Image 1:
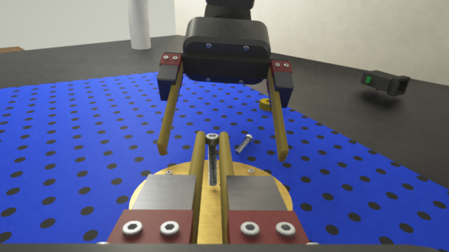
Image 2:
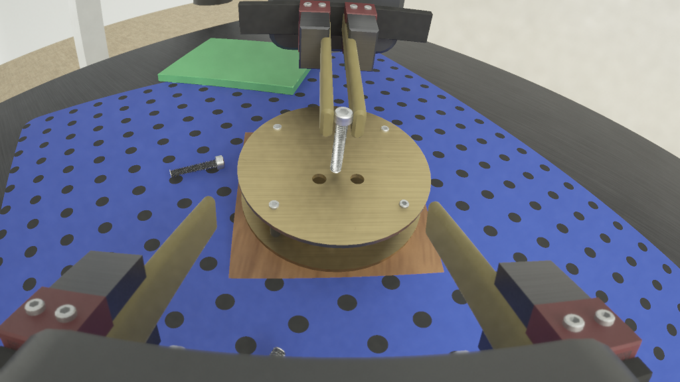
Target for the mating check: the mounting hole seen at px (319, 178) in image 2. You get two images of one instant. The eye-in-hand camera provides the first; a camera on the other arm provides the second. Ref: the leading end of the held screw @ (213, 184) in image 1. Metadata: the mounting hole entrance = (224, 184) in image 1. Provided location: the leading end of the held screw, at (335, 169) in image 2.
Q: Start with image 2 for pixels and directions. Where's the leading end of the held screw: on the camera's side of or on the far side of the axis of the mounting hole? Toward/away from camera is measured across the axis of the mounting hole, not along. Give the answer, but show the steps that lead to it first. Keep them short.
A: Image 2: tip at (335, 169), mounting hole at (319, 178)
Image 1: tip at (213, 184), mounting hole at (224, 184)
Let g be the gap along the axis, d the offset away from image 2's camera, and s the offset to the right in image 2
s ≈ 6.8 mm
In image 2 it looks 4.7 mm out along the axis: 0.69 g + 0.73 d - 0.02 s = 4.7
In image 1 it looks 0.2 mm out along the axis: 0.85 g - 0.52 d + 0.02 s = 0.2
Solving: g = 2.6 mm, d = 4.2 mm
Answer: far side
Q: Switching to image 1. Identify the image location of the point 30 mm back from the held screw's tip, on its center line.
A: (212, 137)
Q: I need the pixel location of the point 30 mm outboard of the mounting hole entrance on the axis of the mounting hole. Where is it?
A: (225, 139)
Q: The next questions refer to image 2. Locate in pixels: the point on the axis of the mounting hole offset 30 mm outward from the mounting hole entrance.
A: (323, 125)
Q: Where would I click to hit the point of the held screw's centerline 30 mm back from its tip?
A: (343, 114)
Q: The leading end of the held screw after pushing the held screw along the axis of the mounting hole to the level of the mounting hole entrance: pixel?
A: (335, 173)
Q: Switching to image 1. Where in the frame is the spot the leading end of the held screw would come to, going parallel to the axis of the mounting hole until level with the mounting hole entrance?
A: (212, 188)
